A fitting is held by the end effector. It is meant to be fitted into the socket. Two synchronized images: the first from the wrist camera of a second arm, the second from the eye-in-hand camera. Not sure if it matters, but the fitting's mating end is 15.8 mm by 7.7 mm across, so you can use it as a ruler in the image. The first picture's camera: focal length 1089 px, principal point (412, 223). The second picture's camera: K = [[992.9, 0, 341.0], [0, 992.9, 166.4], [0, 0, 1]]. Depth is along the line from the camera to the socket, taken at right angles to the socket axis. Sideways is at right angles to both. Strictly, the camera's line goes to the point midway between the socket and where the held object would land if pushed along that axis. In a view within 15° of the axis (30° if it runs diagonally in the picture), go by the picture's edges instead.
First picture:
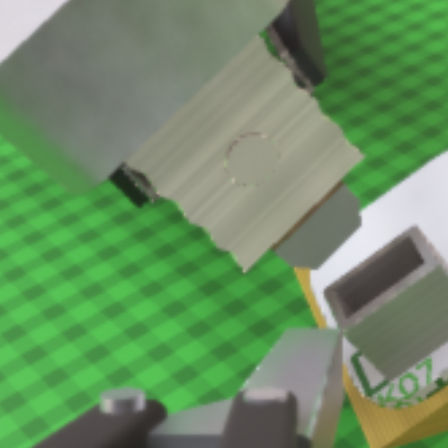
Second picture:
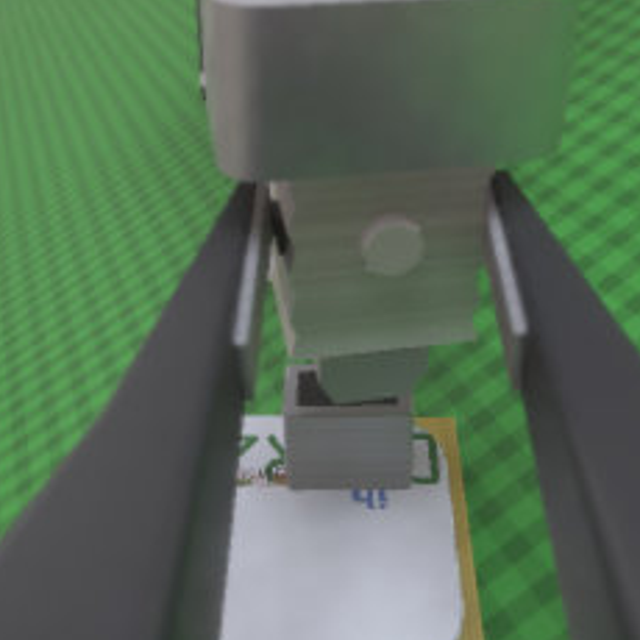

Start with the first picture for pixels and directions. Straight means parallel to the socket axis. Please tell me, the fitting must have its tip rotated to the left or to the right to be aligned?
To the left.
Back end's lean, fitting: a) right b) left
b
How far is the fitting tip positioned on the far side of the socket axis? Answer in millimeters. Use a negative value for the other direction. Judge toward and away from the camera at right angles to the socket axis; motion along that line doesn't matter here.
7.4
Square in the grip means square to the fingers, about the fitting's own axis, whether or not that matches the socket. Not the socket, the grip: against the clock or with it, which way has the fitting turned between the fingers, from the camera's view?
against
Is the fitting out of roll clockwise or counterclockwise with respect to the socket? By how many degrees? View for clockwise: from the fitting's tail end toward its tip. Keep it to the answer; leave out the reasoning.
11 deg counterclockwise
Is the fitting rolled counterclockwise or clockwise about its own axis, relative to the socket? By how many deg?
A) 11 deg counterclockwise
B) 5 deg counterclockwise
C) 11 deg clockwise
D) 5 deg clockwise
A
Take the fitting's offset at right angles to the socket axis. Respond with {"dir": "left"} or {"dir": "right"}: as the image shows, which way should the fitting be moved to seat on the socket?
{"dir": "right"}
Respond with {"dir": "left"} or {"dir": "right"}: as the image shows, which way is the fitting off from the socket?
{"dir": "left"}
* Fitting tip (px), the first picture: (333, 241)
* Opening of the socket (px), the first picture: (378, 276)
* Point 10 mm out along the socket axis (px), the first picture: (347, 241)
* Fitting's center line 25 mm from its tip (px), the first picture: (243, 150)
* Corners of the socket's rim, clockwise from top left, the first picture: (333, 289), (409, 235), (425, 262), (346, 319)
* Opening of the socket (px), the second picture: (347, 387)
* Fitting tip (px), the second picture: (367, 388)
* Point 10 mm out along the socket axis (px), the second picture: (346, 338)
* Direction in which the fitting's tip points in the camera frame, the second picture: [-0.01, 0.87, 0.49]
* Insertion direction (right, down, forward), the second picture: [0.02, 0.87, 0.50]
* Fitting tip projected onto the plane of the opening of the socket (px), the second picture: (367, 419)
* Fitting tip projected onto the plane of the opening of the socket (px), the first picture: (352, 262)
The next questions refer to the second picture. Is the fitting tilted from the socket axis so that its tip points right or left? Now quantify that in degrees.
2 deg left
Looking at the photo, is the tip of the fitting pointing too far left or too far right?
It's pointing too far left.
